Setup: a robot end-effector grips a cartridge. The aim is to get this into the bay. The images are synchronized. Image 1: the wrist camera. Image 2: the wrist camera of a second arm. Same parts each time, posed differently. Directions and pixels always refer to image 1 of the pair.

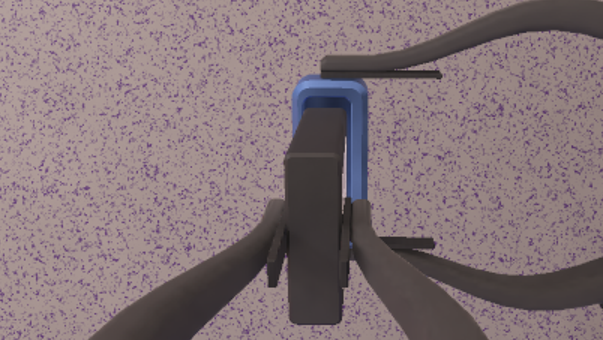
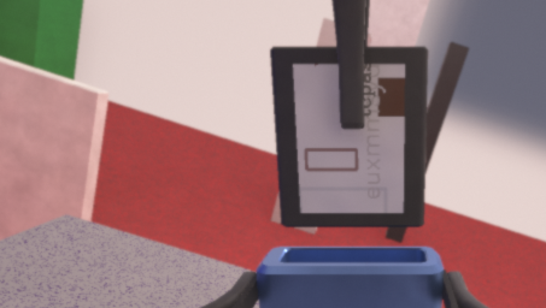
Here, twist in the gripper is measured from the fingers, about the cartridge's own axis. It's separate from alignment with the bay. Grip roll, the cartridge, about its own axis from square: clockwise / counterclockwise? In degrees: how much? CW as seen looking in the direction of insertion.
0°
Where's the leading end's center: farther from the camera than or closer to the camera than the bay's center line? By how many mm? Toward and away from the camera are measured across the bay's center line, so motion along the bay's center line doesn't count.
0.0 mm
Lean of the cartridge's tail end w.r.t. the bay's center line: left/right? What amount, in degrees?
0°
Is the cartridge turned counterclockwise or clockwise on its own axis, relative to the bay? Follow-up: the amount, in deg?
0°
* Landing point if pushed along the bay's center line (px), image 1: (327, 166)

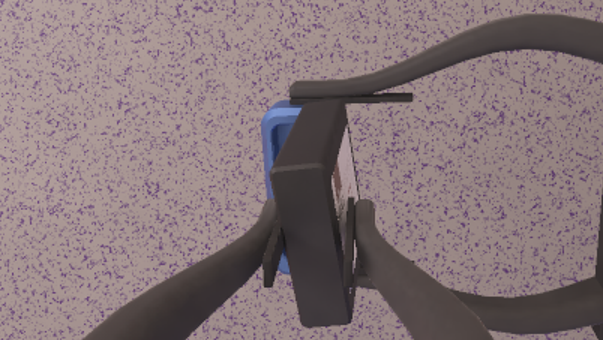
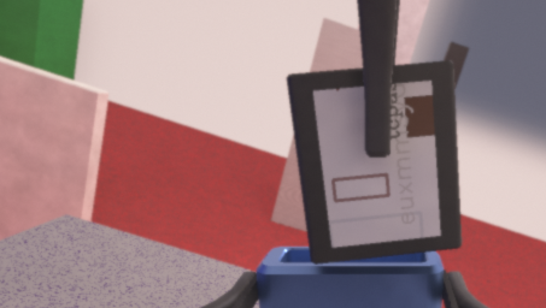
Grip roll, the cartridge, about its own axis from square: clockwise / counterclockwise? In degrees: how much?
Counterclockwise, 8°
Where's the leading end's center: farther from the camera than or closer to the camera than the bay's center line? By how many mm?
Closer, 14.7 mm
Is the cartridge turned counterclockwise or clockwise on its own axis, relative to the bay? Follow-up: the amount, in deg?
Counterclockwise, 6°
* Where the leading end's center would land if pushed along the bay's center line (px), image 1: (335, 163)

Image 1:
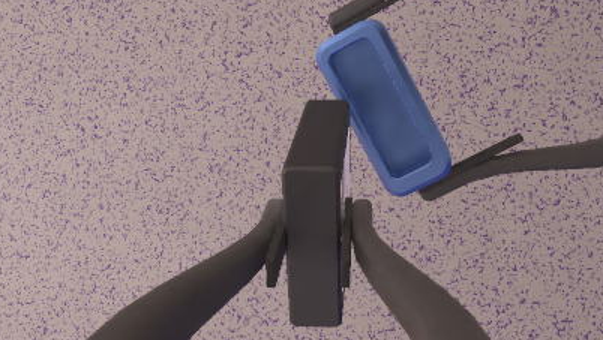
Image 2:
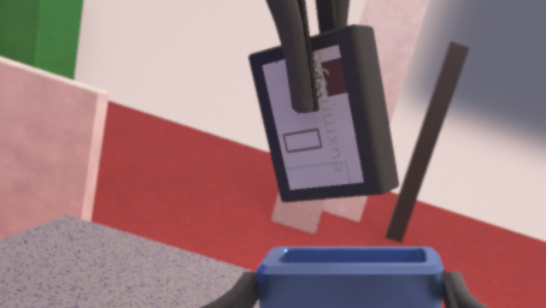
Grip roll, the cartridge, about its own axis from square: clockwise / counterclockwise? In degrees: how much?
0°
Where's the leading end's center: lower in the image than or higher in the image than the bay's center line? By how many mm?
Lower, 16.3 mm
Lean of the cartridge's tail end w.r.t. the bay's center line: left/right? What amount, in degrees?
Right, 3°
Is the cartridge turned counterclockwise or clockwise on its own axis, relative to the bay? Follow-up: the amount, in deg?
Clockwise, 29°
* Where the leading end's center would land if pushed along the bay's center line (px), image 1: (335, 156)

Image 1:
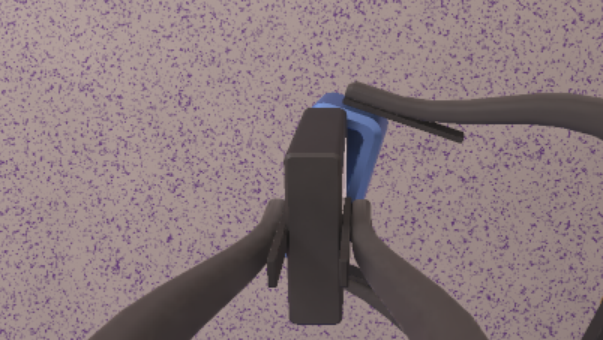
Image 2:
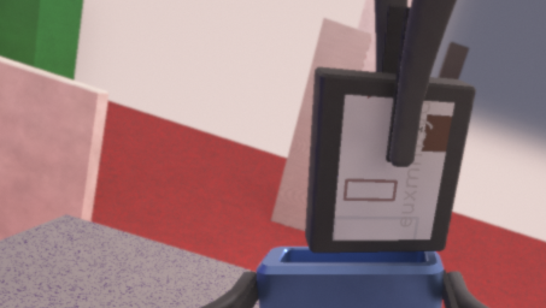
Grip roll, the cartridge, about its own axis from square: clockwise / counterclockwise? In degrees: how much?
0°
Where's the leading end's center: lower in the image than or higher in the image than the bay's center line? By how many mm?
Higher, 6.9 mm
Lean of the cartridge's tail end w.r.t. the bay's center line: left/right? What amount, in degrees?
Right, 10°
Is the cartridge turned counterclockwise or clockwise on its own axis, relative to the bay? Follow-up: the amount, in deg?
Counterclockwise, 16°
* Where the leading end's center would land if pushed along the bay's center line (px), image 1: (328, 172)

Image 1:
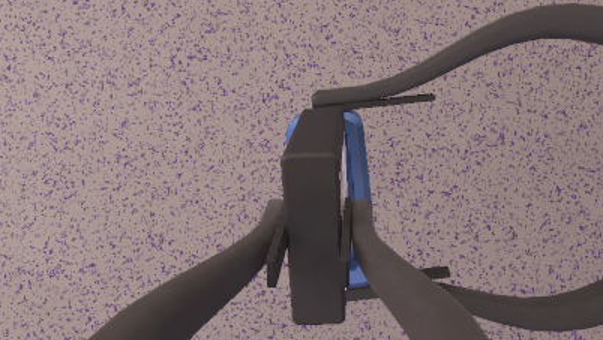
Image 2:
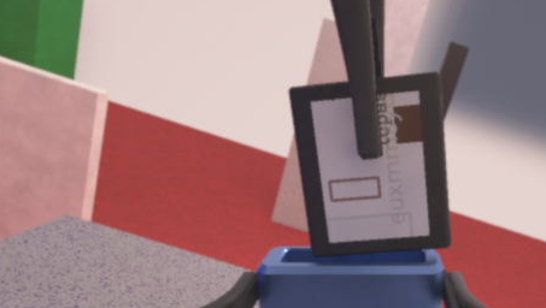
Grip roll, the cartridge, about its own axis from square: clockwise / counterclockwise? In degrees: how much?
Counterclockwise, 2°
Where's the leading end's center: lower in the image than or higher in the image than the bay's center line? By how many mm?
Higher, 9.5 mm
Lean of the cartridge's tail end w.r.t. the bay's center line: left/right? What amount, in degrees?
Left, 1°
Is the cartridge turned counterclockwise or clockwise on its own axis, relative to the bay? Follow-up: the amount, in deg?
Clockwise, 4°
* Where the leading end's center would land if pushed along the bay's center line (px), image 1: (326, 175)

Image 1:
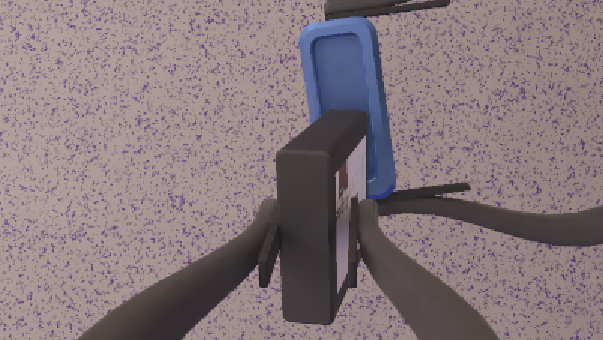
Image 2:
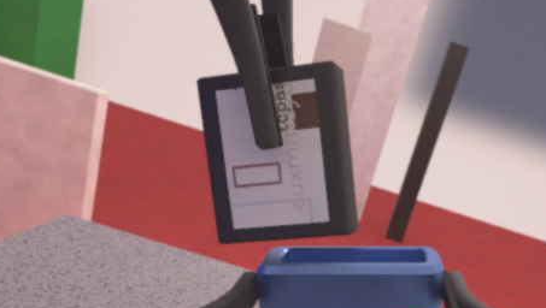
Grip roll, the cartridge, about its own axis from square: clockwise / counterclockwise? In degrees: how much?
Counterclockwise, 1°
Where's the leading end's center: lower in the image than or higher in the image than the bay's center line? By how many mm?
Lower, 22.3 mm
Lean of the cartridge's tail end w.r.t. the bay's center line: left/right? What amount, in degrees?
Left, 9°
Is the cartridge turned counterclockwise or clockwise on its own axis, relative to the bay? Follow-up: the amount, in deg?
Clockwise, 8°
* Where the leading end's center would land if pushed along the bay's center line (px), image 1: (348, 176)
